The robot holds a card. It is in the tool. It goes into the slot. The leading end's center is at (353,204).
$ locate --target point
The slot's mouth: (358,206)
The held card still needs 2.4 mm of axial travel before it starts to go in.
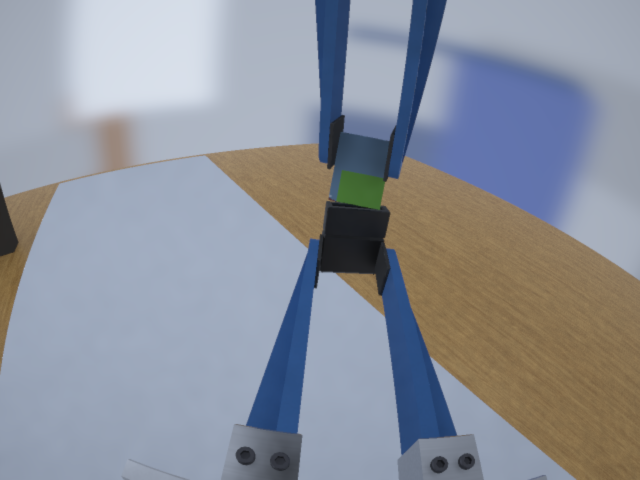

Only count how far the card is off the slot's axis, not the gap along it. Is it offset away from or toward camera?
Toward
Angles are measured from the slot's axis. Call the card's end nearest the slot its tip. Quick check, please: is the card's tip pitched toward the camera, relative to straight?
Yes
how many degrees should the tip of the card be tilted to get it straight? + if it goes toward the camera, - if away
-16°
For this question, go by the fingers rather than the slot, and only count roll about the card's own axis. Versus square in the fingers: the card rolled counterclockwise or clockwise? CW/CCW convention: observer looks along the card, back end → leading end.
counterclockwise
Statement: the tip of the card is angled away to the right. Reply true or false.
false
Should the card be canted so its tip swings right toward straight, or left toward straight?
Right
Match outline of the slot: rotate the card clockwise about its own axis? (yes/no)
no
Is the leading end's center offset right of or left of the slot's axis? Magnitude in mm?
left, 2.2 mm
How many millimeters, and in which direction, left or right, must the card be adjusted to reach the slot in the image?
2.2 mm, right
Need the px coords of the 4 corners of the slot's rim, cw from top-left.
(332,203), (382,207), (383,209), (333,205)
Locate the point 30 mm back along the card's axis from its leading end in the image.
(365,140)
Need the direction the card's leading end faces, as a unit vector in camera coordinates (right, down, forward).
[-0.18, 0.97, 0.19]
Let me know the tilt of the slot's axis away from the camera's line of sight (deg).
71°
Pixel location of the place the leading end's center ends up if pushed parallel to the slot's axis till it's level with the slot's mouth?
(353,209)
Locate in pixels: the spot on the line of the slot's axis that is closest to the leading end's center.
(359,201)
